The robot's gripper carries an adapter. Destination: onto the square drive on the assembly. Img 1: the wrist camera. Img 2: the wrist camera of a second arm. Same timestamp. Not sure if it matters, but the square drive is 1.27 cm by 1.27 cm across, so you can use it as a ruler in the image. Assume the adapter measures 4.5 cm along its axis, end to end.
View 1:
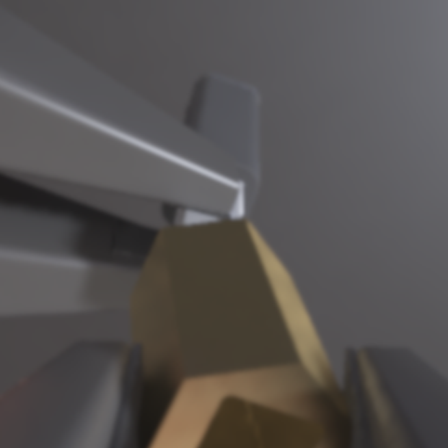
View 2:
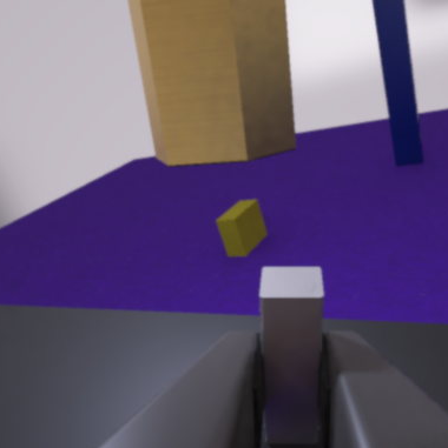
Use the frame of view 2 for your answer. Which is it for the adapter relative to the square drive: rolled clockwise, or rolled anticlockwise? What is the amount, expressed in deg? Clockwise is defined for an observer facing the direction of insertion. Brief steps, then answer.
Across its leading end, its midline runs from (160, 158) to (291, 149)
Matched to the square drive, that would run from (158, 159) to (292, 148)
So it's rolled about 6° clockwise
Answer: 6° clockwise
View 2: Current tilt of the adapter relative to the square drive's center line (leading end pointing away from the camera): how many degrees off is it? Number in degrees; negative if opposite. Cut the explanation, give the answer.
-8
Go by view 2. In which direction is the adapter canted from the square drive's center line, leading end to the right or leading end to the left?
right
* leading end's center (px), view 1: (210, 286)
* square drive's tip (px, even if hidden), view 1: (199, 276)
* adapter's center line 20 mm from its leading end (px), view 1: (225, 346)
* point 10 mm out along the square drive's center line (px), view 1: (196, 300)
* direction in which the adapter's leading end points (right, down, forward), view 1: [-0.14, -0.41, 0.90]
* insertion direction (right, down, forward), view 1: [0.01, -0.43, 0.90]
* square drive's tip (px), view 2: (291, 281)
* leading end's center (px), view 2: (224, 154)
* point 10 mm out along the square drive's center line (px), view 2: (291, 237)
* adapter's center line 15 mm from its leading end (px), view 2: (213, 63)
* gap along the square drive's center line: 26.7 mm
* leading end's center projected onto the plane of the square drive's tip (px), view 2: (233, 282)
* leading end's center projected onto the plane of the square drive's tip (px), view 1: (216, 221)
